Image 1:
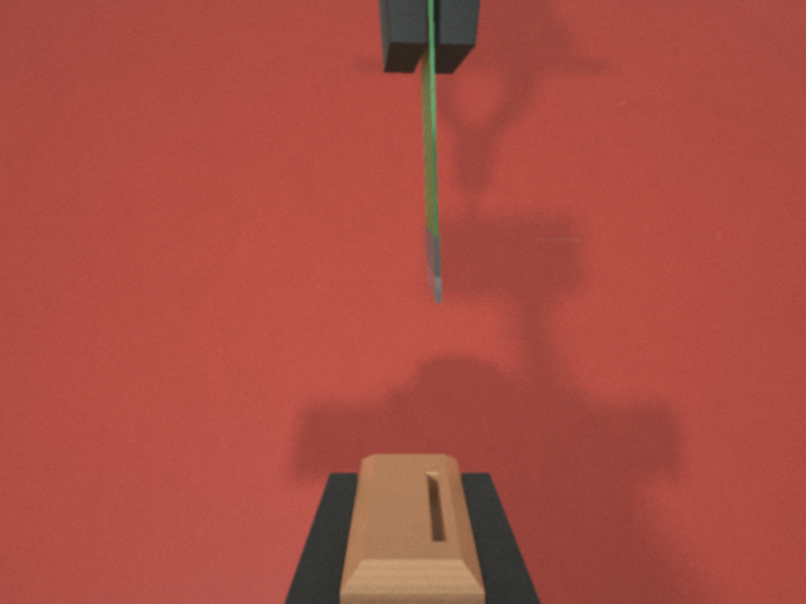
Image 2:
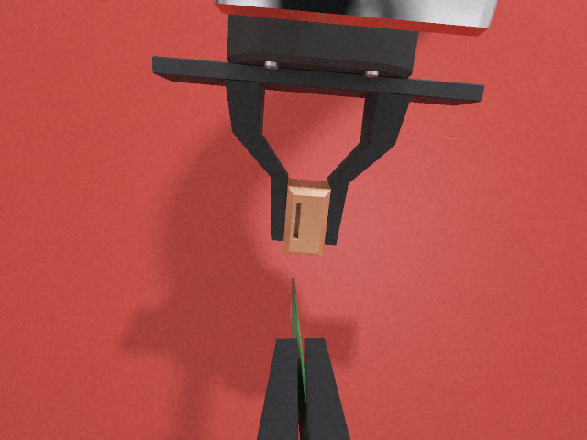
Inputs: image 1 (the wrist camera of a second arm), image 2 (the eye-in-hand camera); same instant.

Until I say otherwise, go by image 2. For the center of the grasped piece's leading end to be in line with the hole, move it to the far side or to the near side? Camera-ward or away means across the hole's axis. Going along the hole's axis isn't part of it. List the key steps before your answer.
Image 2: leading end at (292, 297), hole at (297, 221)
Image 1: leading end at (433, 290), hole at (435, 502)
Let g be the gap along the axis, d the offset away from image 2's camera, and s the offset to the right in image 2
s ≈ -1.8 mm
In image 2 it looks 25.3 mm out along the axis: 0.35 g + 0.94 d + 0.02 s = 25.3
In image 1 it looks 32.4 mm out along the axis: 0.82 g + 0.57 d - 0.09 s = 32.4
Solving: g = 27.8 mm, d = 16.6 mm
=> Near side
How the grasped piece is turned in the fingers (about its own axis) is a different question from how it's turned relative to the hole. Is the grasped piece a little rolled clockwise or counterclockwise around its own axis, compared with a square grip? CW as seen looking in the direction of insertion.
Clockwise
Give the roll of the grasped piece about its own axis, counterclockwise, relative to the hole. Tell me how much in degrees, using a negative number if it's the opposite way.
2
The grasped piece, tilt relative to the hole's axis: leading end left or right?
Left
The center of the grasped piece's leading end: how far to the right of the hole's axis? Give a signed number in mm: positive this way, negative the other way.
-1.8
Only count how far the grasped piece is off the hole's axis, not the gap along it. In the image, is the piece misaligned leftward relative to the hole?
Yes
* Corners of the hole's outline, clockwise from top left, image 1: (426, 472), (437, 472), (446, 540), (433, 540)
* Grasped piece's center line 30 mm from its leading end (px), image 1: (427, 95)
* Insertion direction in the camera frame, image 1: [0.00, 0.98, 0.20]
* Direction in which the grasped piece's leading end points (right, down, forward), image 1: [0.05, 0.96, 0.28]
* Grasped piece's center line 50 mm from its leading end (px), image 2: (304, 427)
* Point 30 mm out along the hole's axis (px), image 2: (297, 255)
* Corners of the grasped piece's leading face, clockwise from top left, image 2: (291, 277), (294, 277), (292, 316), (290, 316)
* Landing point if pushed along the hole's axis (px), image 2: (292, 259)
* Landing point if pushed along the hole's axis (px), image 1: (431, 444)
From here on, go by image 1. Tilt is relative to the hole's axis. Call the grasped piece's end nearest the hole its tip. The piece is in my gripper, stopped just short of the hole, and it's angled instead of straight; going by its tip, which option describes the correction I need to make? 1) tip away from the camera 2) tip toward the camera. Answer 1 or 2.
2
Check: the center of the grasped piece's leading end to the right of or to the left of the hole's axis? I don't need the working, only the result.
Left
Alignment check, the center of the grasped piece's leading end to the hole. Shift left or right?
Right
